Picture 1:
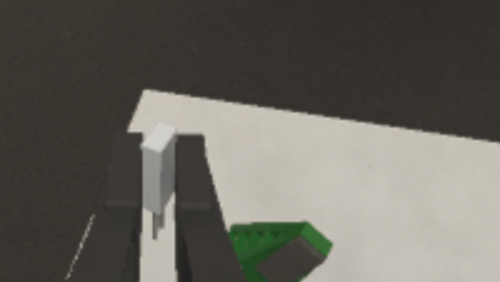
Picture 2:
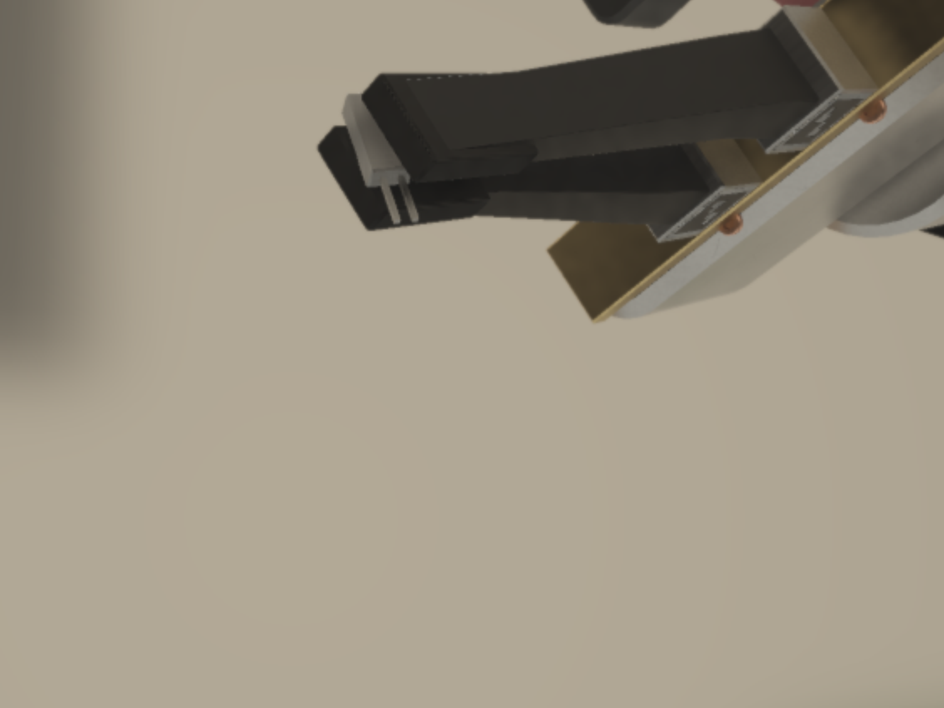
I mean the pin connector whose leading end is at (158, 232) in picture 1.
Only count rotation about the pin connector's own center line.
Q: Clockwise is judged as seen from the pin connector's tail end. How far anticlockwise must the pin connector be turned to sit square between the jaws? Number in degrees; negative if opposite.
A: 26

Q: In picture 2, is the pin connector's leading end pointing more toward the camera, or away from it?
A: Toward

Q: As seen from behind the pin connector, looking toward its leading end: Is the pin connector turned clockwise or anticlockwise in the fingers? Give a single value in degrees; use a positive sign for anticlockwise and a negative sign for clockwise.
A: -26

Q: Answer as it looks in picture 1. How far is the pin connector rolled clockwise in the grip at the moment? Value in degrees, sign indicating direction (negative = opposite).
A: 26

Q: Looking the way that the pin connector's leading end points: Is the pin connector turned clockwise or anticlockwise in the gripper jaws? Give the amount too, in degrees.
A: 26 degrees clockwise
